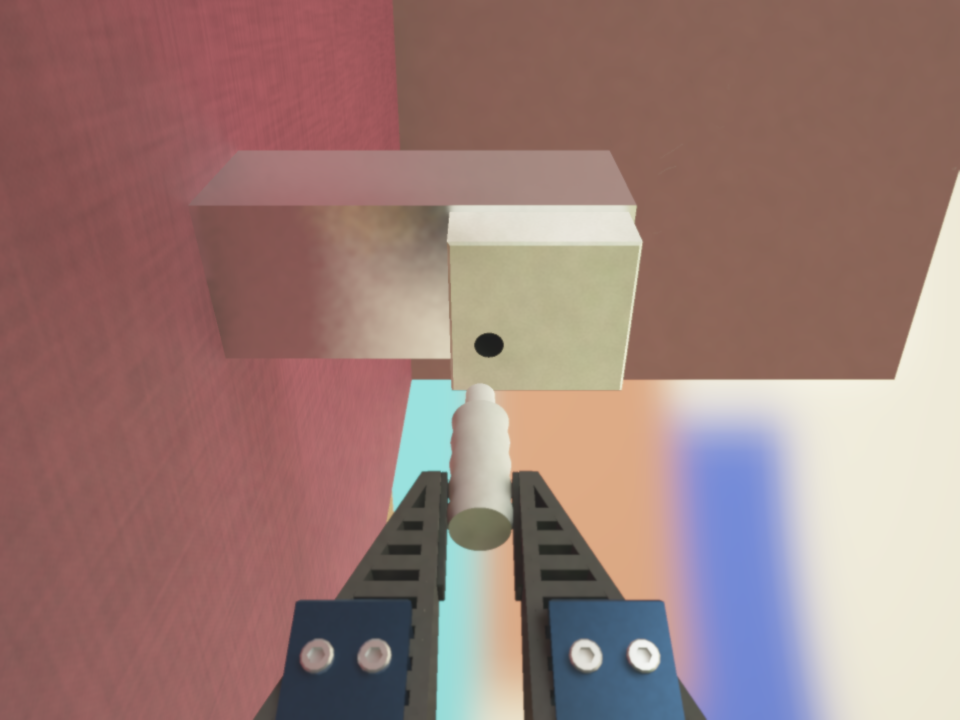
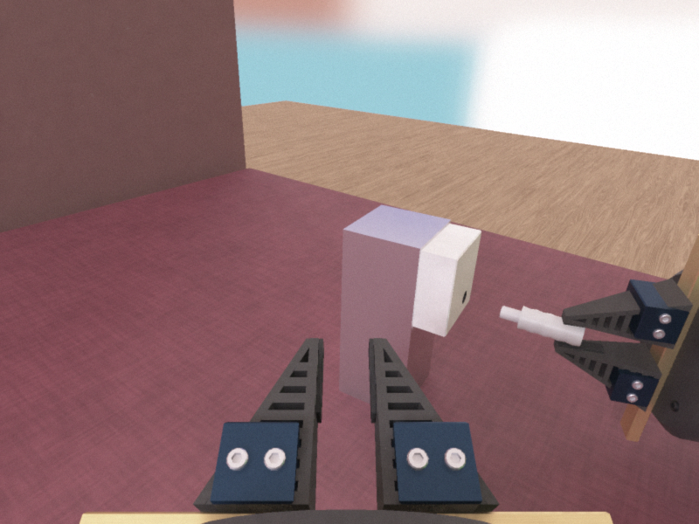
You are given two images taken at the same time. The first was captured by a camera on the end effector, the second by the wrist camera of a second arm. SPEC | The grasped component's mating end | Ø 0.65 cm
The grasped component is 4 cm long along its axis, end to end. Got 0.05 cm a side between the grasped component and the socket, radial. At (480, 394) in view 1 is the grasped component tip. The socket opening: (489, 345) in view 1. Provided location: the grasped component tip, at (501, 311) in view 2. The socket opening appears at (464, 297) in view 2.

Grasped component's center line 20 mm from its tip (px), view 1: (480, 454)
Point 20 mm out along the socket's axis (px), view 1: (490, 393)
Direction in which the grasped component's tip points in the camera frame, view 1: [0.00, -0.56, 0.83]
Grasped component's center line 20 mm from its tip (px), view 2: (540, 323)
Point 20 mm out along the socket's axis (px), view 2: (501, 308)
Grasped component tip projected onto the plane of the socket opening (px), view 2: (463, 300)
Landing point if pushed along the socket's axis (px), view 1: (480, 345)
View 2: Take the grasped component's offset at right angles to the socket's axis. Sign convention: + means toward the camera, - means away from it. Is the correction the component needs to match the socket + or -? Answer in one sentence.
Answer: The correction is +.
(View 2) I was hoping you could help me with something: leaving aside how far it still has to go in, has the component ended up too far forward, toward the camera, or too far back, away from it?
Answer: back
